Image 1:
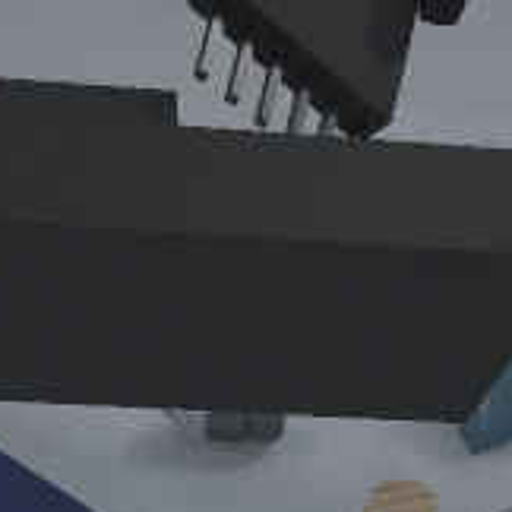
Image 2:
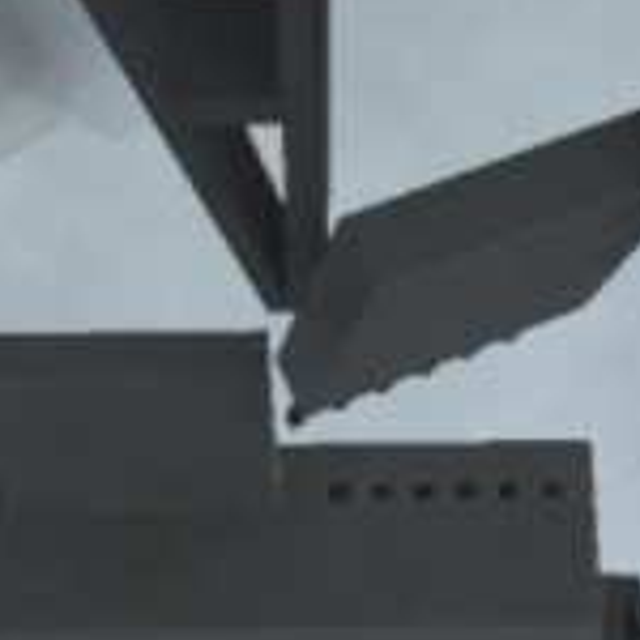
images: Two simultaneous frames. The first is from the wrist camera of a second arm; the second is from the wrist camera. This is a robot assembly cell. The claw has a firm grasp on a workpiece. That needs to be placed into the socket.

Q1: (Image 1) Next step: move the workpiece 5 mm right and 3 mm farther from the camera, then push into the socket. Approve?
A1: No. Swing the workpiece's rear end 17° left and 6° farther from the camera, pivoting on its leading end. Roll it 27° clockwise, as seen from its rear end. Then make that move, and guide it straight in.
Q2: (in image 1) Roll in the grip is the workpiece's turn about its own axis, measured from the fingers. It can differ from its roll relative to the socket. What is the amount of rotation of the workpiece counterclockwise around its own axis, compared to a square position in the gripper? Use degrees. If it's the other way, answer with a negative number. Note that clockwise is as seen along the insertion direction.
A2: 26
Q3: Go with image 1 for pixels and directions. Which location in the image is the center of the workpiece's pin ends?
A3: (275, 134)
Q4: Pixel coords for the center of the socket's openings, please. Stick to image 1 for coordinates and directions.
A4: (336, 271)
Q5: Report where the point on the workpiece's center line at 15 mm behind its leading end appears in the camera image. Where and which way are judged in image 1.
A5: (300, 35)
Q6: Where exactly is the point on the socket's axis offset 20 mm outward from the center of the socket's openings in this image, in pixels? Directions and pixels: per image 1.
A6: (321, 151)
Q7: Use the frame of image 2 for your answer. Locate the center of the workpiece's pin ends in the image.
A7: (402, 377)
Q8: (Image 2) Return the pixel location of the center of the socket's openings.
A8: (445, 488)
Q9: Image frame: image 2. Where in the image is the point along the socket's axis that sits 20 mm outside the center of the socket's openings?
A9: (460, 384)
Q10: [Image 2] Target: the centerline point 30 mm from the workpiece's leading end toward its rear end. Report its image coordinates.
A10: (509, 223)
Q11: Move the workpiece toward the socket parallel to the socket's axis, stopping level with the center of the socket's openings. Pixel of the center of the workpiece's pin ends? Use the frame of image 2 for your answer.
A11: (393, 492)
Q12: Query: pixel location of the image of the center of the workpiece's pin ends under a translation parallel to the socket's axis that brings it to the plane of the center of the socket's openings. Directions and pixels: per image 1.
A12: (289, 265)
